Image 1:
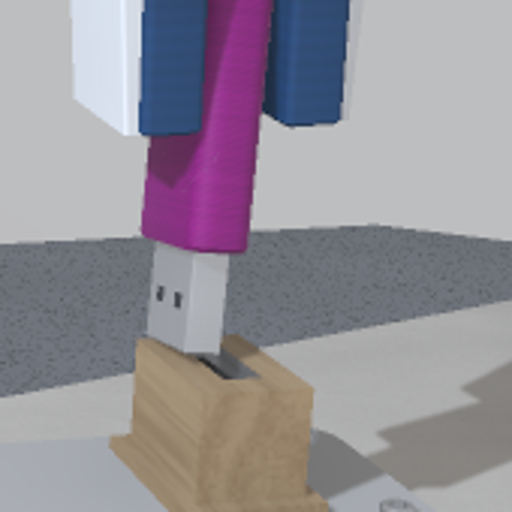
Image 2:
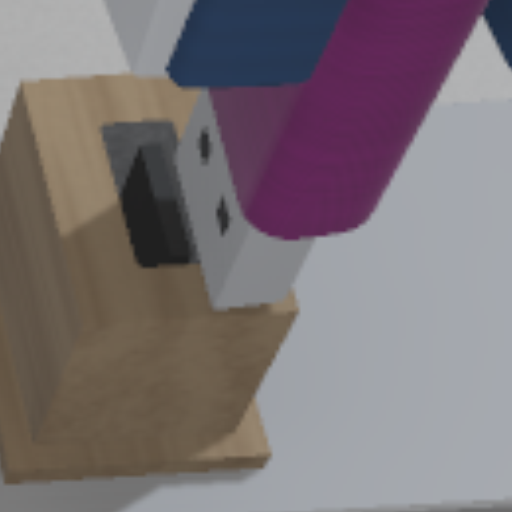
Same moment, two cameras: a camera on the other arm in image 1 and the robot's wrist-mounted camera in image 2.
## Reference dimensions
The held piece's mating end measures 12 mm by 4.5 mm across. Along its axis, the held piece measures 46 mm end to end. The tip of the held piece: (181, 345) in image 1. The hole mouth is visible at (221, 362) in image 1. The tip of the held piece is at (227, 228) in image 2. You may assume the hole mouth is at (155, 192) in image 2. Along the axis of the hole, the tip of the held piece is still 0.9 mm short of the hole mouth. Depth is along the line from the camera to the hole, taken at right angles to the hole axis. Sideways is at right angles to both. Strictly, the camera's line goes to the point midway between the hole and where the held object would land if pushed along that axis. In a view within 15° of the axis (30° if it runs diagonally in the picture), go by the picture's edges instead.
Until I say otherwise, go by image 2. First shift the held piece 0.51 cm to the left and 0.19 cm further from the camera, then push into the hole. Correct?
No. Swing the held piece's back end 8° further from the camera, pivoting on its tip. Then make that move, and guide it straight in.
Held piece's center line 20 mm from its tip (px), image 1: (198, 177)
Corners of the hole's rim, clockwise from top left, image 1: (183, 347), (220, 346), (263, 377), (223, 379)
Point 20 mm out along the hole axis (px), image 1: (234, 194)
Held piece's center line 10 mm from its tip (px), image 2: (270, 134)
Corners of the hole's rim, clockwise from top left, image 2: (98, 124), (172, 118), (214, 262), (137, 268)
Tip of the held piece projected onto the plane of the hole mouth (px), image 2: (223, 238)
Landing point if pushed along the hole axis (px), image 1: (181, 352)

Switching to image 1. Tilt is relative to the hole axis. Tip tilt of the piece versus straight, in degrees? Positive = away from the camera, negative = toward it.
-8°
